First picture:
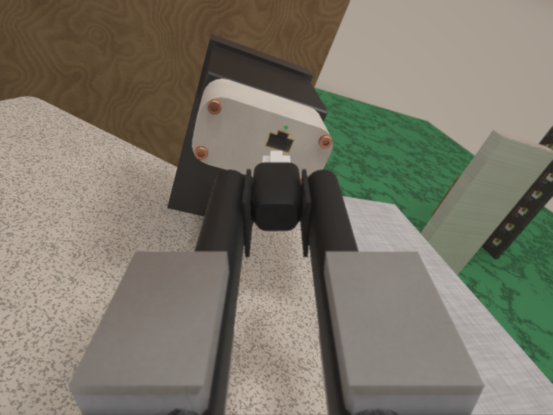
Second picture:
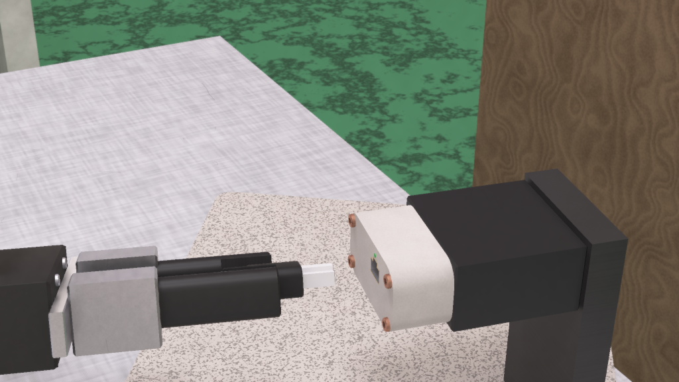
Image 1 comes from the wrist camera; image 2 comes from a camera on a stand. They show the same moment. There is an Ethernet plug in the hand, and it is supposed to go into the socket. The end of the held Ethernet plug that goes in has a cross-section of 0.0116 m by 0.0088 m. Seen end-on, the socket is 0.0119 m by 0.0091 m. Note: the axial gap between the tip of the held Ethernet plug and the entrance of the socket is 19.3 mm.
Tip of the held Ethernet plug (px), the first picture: (276, 162)
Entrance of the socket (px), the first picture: (279, 143)
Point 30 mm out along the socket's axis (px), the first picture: (287, 173)
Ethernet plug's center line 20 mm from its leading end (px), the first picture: (276, 184)
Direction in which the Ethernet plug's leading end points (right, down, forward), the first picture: [0.00, -0.53, 0.85]
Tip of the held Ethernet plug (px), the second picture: (332, 275)
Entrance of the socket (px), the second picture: (374, 270)
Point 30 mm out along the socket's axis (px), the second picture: (312, 280)
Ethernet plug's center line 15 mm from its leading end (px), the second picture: (300, 278)
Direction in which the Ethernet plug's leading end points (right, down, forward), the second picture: [0.98, -0.08, 0.16]
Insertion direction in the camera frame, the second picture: [0.96, -0.13, 0.25]
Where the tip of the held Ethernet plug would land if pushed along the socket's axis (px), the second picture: (372, 269)
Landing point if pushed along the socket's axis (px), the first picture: (272, 143)
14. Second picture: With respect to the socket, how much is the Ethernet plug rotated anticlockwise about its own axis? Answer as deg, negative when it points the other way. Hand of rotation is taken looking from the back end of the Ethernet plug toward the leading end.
20
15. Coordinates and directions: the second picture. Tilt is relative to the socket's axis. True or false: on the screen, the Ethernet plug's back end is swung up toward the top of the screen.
True
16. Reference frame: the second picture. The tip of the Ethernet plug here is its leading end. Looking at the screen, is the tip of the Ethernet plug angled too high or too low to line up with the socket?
Too low
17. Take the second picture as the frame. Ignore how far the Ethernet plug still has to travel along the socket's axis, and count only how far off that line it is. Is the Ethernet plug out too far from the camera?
Yes
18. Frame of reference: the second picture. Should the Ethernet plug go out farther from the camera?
No
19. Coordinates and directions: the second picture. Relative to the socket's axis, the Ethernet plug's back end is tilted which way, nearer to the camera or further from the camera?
Further
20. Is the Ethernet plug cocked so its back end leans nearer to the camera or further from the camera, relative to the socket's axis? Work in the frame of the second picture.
Further
